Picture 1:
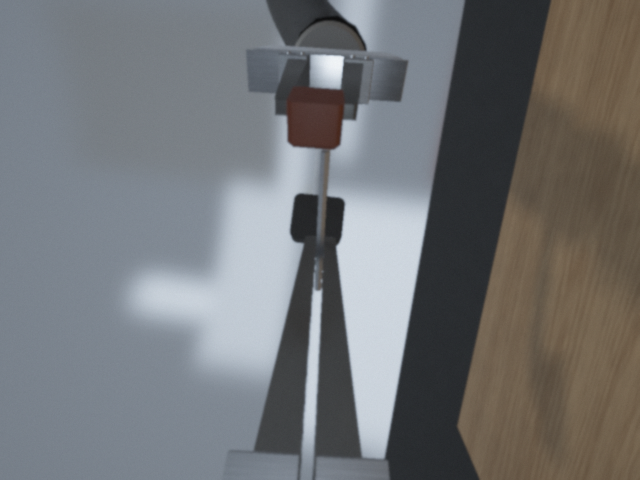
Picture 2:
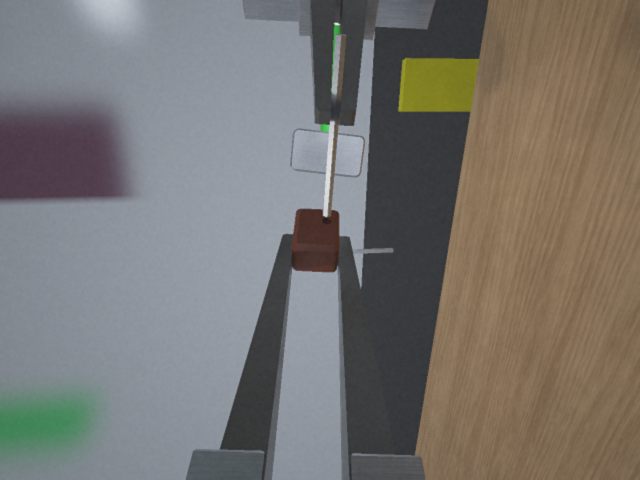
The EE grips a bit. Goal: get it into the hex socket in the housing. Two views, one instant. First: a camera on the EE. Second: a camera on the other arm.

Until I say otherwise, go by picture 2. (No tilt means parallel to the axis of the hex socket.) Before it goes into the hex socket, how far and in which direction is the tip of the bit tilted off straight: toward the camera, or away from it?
13° toward the camera
